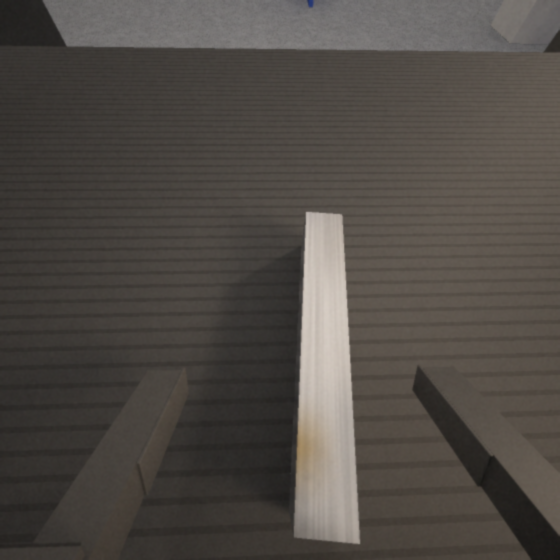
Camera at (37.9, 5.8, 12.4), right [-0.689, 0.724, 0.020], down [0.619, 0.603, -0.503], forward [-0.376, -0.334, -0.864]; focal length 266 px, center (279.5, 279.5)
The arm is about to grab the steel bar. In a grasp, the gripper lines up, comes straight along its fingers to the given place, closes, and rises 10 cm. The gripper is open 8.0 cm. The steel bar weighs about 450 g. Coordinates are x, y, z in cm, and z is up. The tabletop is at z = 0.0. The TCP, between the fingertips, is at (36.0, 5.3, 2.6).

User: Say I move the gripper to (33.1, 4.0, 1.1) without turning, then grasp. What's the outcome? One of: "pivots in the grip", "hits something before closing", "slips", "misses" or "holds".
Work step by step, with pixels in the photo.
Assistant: Open fingertips: (229, 317) and (403, 315)
Their height above the table: 1.1 cm
Way in: clear.
The fingers overlap it by 3.2 cm from their tips.
Width at the pads: 2.0 cm
Once gripped, the pads press on it head-on.
Weight: about 450 g
Center of mass: (319, 339)
The pads can hold that.
Answer: holds
